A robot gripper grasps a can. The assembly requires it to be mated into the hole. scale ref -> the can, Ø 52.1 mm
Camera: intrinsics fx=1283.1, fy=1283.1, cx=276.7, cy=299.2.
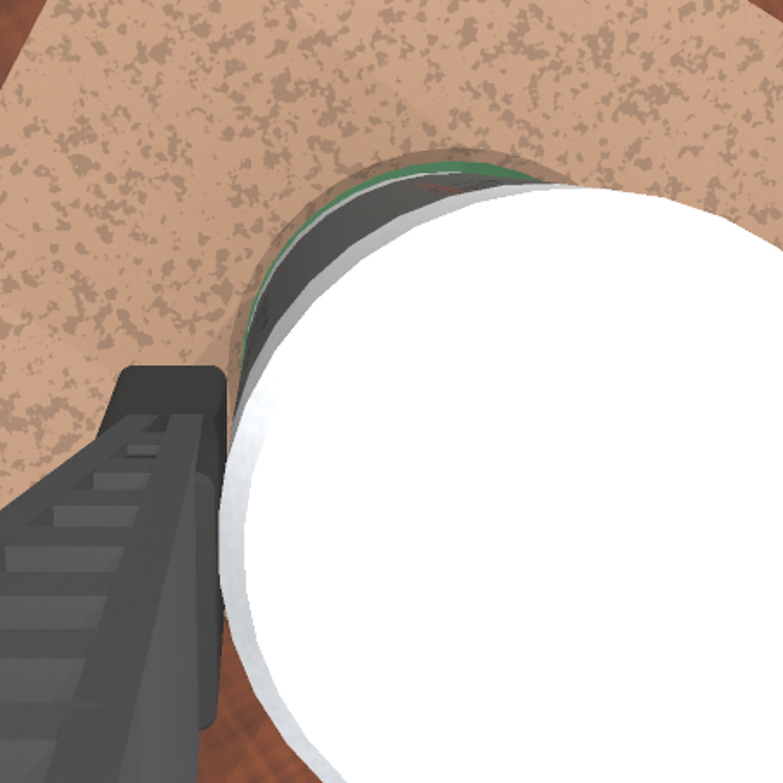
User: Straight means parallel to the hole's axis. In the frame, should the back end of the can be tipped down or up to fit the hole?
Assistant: down
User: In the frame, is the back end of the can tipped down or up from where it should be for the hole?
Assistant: up
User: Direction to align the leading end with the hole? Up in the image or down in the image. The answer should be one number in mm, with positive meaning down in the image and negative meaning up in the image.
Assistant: 3
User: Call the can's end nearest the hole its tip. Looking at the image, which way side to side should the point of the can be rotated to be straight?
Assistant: Left
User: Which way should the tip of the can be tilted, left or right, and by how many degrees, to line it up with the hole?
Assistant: Left, 5 degrees
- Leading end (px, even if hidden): (439, 367)
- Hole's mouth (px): (449, 370)
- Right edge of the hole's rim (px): (651, 365)
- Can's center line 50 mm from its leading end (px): (505, 456)
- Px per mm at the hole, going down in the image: 6.9
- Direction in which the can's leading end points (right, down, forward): [0.00, -0.11, 0.99]
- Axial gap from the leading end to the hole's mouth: 9 mm
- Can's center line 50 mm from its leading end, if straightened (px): (552, 507)
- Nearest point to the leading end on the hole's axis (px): (464, 388)
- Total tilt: 8 degrees
